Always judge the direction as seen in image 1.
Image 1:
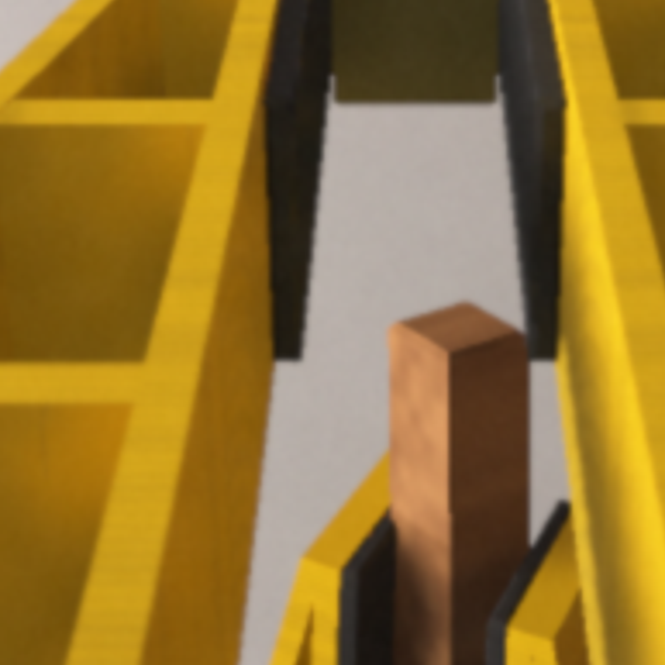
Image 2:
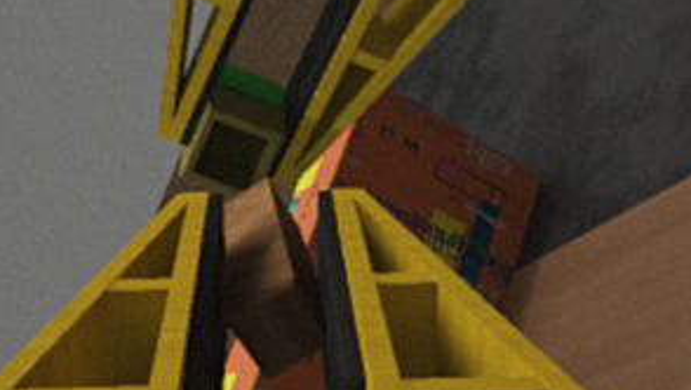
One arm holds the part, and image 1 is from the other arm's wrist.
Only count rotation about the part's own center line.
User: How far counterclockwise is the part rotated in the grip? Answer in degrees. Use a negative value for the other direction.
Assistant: -31

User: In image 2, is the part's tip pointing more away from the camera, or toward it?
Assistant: Away

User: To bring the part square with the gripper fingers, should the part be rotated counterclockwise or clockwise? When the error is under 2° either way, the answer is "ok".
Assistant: Counterclockwise
